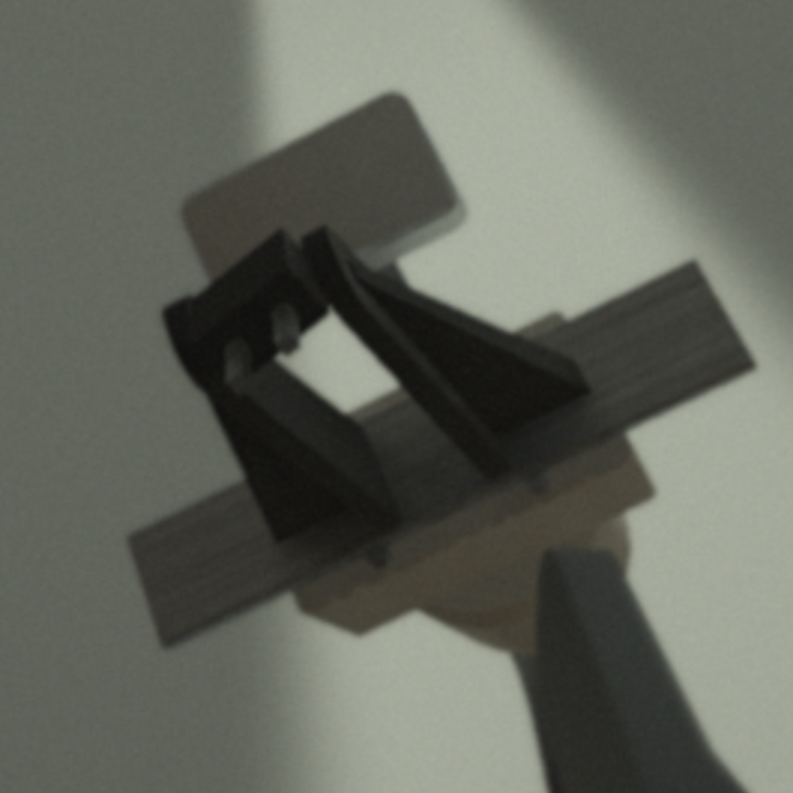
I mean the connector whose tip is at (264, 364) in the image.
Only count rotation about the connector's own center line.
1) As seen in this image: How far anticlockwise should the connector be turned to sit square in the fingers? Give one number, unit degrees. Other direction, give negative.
-11
